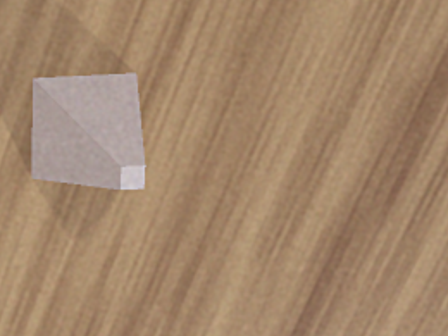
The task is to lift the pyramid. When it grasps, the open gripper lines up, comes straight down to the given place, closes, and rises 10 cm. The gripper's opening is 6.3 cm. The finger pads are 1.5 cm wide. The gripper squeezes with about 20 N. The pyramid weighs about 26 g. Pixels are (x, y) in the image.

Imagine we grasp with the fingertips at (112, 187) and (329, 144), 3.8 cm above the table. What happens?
A finger hits the pyramid on the way in.
